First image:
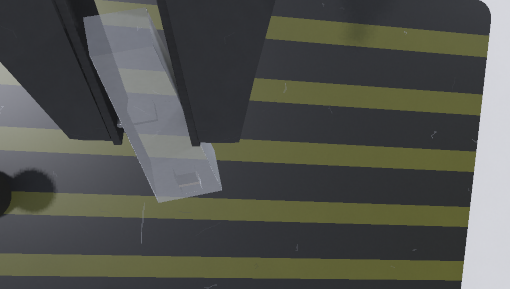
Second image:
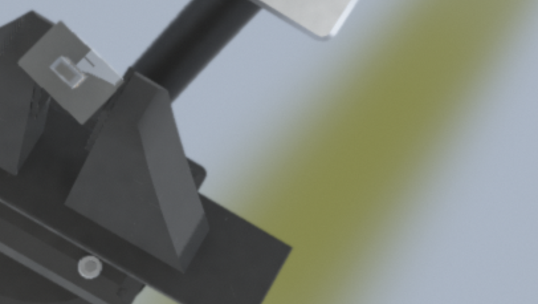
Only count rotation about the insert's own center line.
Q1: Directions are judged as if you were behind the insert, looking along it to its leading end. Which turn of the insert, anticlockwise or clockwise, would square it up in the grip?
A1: Clockwise
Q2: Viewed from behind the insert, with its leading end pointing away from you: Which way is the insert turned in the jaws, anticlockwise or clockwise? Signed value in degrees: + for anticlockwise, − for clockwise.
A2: 13.0
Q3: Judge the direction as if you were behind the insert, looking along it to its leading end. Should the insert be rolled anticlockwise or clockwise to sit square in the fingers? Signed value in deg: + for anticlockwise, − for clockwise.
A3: -13.0
